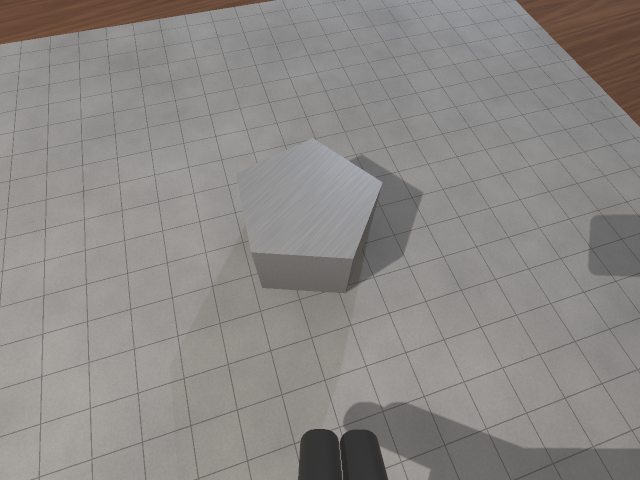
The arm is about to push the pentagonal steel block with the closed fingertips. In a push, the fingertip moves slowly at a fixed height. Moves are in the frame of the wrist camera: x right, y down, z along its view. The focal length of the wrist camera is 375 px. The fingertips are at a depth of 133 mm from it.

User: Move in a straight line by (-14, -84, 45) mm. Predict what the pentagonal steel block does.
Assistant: It slides along with almost no turn.
